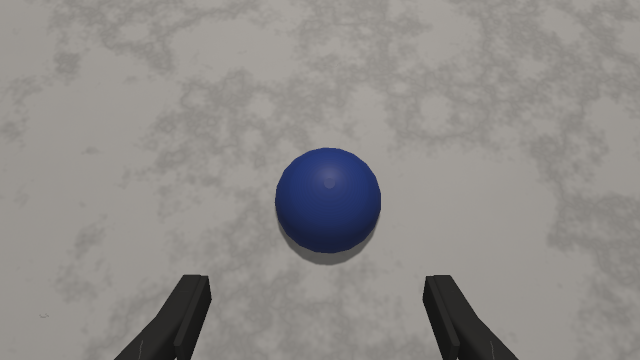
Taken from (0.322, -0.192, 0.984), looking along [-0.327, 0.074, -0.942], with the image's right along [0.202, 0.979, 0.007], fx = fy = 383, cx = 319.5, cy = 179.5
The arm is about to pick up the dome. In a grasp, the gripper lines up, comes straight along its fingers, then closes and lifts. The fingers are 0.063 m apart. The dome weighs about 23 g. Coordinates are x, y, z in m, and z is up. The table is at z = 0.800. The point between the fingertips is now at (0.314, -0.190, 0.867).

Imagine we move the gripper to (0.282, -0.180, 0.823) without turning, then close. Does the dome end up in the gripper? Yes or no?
No

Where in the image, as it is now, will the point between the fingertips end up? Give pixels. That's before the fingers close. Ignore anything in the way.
(325, 213)

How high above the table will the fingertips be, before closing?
0.023 m

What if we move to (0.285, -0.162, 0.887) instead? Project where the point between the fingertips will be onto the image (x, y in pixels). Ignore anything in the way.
(395, 152)
